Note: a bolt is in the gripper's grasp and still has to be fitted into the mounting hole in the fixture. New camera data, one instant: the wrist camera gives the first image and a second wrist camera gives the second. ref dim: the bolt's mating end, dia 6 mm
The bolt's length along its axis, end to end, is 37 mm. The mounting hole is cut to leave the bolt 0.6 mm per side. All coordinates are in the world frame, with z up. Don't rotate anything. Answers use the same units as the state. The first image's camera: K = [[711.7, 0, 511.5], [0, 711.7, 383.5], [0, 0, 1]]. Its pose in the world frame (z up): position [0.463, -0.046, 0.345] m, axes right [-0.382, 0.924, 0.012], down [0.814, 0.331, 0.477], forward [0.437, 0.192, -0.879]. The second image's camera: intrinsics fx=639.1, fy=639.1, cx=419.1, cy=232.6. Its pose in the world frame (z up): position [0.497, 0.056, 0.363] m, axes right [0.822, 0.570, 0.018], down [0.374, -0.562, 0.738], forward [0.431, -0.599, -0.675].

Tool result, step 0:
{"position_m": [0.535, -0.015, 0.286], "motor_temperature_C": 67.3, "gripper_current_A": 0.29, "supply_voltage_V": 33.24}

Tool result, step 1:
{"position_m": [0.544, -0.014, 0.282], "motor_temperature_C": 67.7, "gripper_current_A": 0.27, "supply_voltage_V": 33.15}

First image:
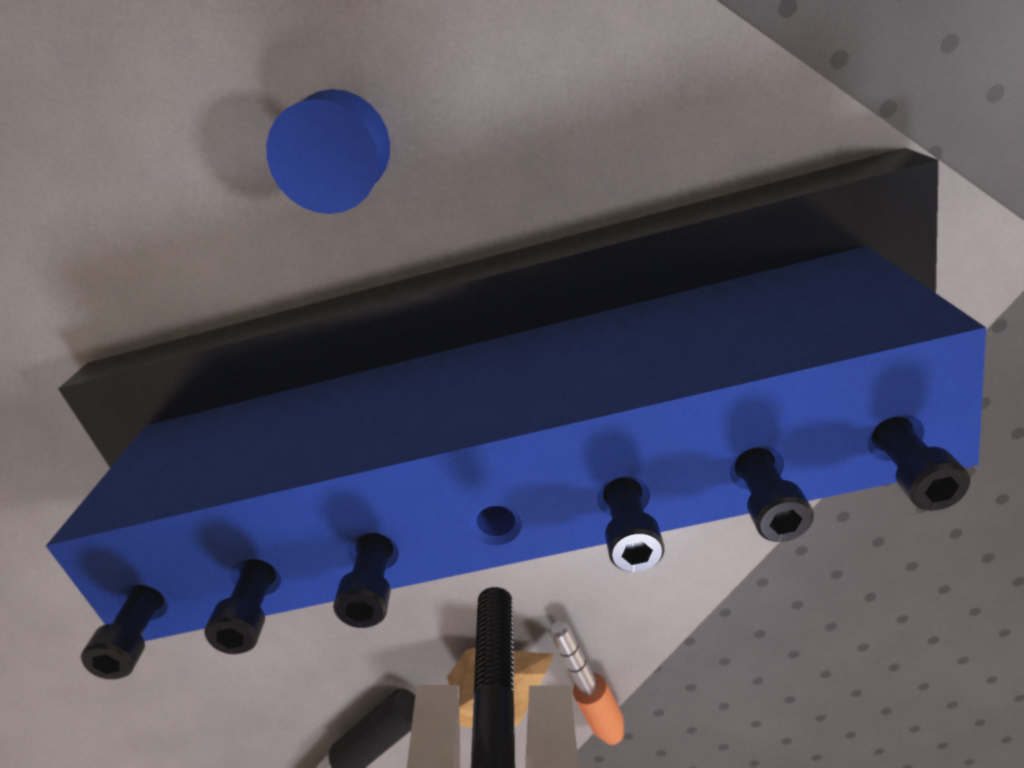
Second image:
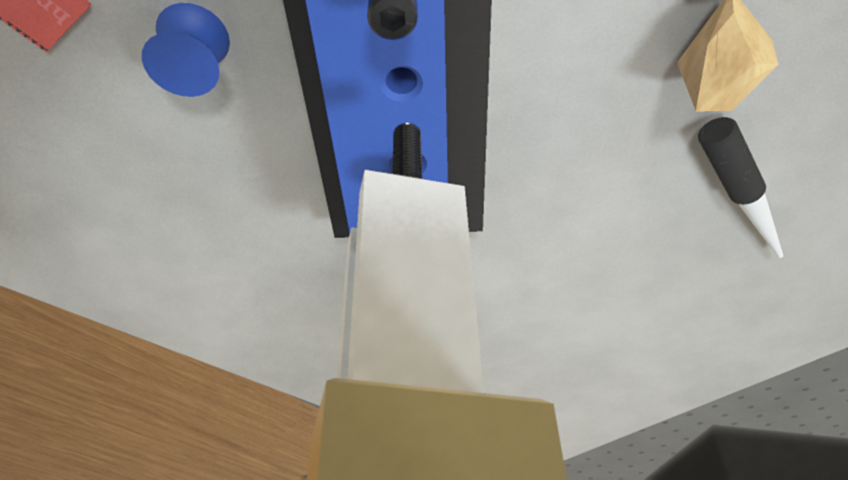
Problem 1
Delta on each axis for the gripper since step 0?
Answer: [0.009, 0.001, -0.004]

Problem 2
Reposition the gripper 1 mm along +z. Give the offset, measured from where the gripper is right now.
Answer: [0.000, 0.000, 0.001]

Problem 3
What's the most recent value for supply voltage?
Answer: 33.15 V

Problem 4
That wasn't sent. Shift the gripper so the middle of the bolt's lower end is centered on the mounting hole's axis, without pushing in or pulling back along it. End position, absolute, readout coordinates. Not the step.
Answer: [0.543, -0.014, 0.282]
